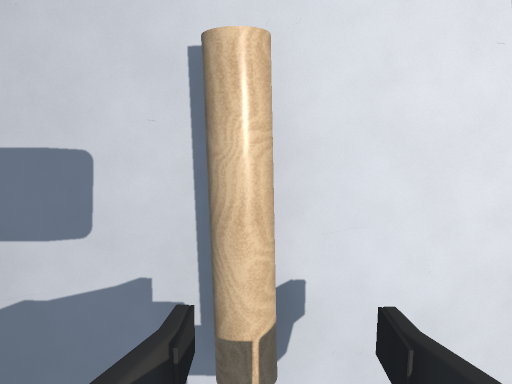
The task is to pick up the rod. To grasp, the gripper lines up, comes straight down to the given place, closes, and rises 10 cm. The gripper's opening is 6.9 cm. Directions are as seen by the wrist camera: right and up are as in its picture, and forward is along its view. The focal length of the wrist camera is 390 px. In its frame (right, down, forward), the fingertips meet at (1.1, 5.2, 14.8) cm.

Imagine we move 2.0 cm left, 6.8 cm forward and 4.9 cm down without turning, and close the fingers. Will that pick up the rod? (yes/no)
yes
